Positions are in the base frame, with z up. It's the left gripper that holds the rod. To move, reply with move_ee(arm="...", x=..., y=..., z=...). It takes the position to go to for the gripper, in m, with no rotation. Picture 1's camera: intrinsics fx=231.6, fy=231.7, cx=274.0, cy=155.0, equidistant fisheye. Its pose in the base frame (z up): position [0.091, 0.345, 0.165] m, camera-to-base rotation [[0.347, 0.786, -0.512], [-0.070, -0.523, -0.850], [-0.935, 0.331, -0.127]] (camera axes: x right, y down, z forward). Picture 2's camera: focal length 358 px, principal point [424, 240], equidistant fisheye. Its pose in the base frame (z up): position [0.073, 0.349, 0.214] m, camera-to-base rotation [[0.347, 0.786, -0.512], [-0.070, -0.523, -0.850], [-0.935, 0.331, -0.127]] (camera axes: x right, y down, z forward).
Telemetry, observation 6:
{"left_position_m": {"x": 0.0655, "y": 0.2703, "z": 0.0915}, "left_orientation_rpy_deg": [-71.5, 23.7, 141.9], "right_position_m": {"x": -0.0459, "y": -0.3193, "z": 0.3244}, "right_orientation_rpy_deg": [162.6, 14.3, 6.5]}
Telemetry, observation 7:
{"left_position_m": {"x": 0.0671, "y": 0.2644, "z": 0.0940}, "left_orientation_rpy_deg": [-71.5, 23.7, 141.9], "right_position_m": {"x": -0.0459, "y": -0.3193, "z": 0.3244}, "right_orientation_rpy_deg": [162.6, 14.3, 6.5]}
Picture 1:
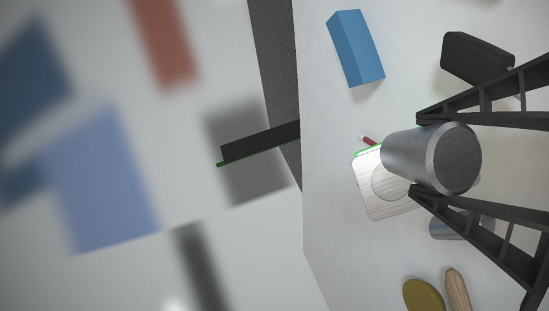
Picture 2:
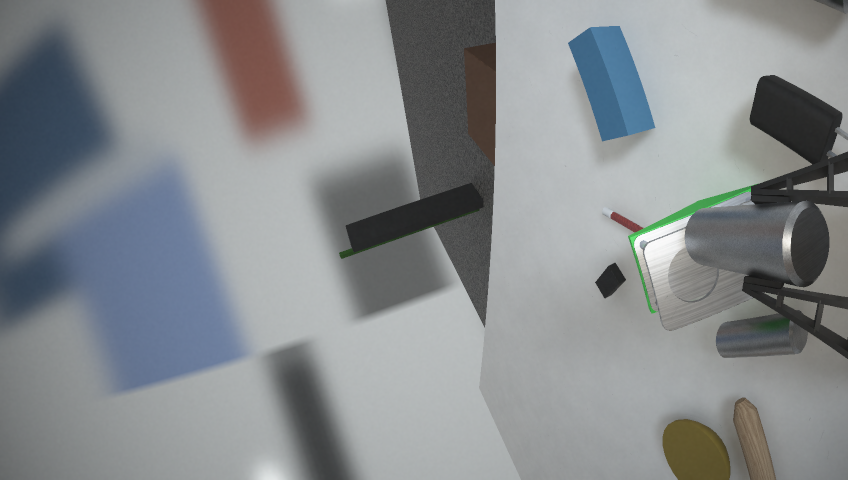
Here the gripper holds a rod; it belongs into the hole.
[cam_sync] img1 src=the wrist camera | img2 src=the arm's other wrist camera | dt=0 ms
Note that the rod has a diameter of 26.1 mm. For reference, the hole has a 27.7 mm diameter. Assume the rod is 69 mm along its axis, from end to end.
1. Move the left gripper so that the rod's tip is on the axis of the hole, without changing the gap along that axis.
move_ee(arm="left", x=0.0785, y=0.2526, z=0.1021)
